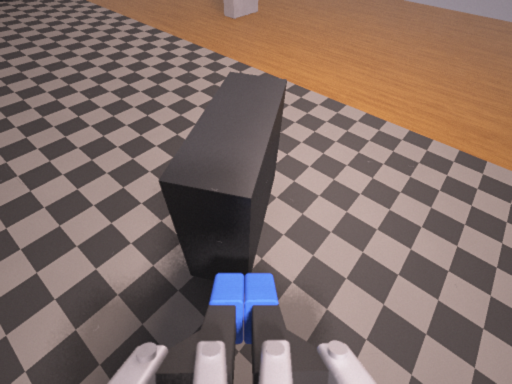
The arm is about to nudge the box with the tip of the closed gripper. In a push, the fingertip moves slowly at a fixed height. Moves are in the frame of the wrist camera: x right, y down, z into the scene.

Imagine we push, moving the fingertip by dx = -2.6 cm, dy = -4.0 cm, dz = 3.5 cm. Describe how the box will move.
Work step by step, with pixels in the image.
The push goes from (244, 292) to (198, 190).
In the image, it goes mostly up.
The center of mass is at (238, 178). Projected to the push's height, it's at (238, 157).
The push's line passes left of the center of mass.
Pushing up, left of the center of mass, turns it clockwise.
Answer: It slides, and turns clockwise by about 15° (seen from above).

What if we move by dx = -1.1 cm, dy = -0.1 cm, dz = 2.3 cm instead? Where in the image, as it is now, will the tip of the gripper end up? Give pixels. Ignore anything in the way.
(224, 272)

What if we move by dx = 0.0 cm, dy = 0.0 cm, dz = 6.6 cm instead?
(248, 253)

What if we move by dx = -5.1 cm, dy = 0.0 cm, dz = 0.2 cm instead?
(116, 290)
